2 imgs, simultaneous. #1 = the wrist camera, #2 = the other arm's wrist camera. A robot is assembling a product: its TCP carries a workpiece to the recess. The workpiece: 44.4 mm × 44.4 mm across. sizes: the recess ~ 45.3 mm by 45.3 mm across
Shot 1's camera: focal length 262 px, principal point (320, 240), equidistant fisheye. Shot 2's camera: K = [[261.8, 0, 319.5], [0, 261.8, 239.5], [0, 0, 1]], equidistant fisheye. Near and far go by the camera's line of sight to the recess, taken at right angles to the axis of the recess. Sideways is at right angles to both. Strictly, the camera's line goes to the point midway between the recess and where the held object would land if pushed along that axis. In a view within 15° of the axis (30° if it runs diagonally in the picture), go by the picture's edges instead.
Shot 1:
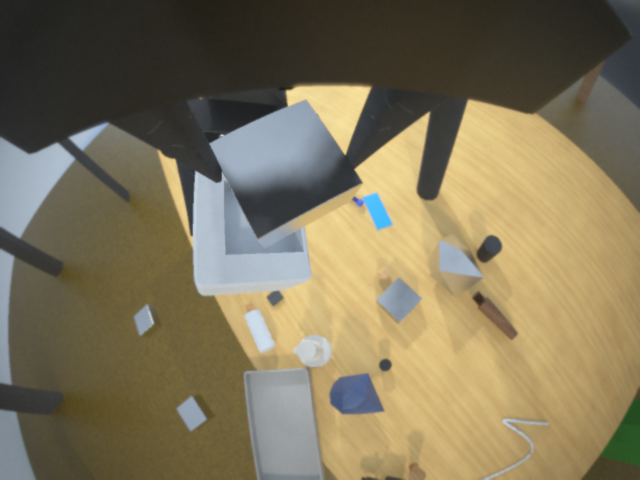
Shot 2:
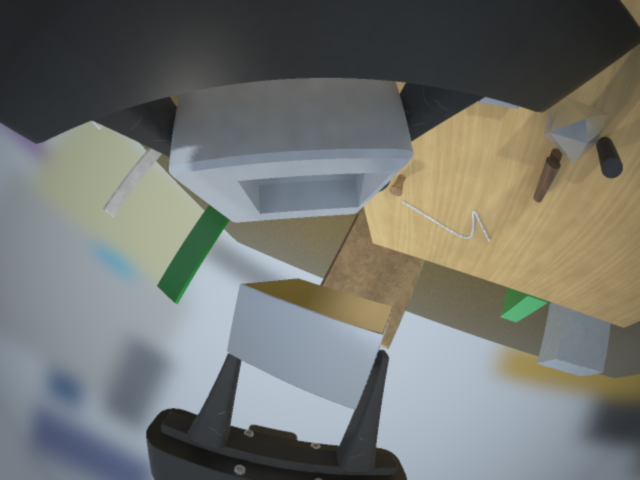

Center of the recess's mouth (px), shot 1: (262, 215)
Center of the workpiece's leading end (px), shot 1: (284, 183)
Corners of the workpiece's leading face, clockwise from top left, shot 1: (223, 168), (303, 128), (350, 201), (264, 248)
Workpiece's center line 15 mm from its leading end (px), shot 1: (283, 170)
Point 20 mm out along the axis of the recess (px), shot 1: (271, 200)
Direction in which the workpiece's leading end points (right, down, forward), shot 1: [-0.10, 0.15, 0.98]
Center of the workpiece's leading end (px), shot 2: (328, 298)
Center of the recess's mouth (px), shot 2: (312, 196)
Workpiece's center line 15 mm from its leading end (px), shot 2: (317, 337)
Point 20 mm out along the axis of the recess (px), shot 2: (317, 251)
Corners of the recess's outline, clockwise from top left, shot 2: (237, 181), (392, 172), (358, 207), (259, 213)
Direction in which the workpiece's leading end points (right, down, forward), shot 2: [0.25, -0.97, 0.01]
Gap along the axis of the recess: 37.1 mm
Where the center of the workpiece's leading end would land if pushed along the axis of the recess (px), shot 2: (319, 195)
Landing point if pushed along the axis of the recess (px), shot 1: (266, 213)
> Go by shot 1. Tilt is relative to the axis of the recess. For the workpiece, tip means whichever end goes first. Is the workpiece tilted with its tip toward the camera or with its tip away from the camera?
It's tilted 16° with its tip away from the camera.
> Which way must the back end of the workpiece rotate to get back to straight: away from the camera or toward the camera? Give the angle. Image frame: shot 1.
Away from the camera, 16°
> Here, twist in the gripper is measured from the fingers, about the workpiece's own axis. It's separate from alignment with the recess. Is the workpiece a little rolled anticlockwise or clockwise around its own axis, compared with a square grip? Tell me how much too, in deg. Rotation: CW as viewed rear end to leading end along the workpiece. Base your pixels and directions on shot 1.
24° anticlockwise
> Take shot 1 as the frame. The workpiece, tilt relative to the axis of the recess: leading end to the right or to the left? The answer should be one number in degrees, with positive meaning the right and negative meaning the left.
12
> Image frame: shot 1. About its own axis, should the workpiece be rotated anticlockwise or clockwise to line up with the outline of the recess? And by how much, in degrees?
24° clockwise
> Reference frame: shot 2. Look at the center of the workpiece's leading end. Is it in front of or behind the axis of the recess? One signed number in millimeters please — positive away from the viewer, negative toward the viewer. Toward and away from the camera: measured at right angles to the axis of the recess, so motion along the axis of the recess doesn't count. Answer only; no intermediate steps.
-0.8
